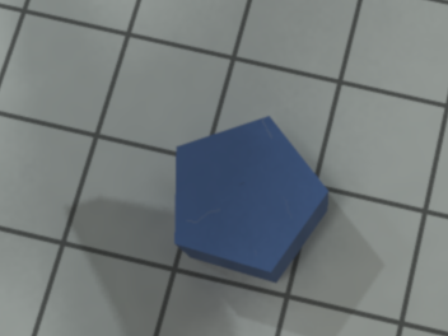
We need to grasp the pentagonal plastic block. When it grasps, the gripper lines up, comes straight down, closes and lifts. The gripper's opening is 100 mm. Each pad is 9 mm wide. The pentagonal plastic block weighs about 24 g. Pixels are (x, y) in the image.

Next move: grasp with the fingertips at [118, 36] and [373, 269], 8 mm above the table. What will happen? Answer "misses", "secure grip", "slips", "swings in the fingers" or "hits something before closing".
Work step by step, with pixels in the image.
Way in: clear.
The fingers overlap it by 16 mm from their tips.
Width at the pads: 31 mm
Once gripped, the pads press on it about 20° from head-on.
Weight: about 24 g
Center of mass: [248, 202], 10 mm horizontally from the middle of where it's gripped
The pads can hold that.
Answer: secure grip
